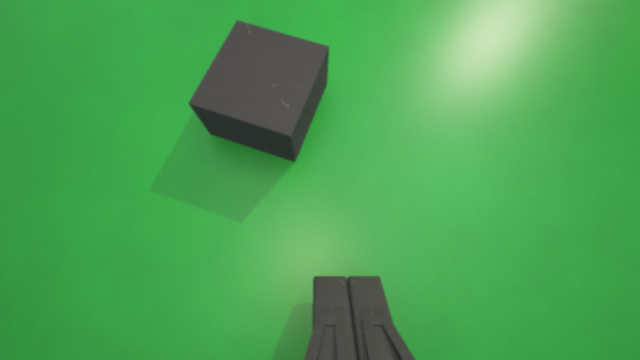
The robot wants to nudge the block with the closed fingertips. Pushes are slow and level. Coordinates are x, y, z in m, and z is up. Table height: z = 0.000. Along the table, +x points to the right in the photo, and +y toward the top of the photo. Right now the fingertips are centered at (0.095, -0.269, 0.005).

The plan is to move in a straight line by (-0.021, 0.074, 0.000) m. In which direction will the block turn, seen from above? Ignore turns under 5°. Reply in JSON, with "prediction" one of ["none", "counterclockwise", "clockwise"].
{"prediction": "counterclockwise"}
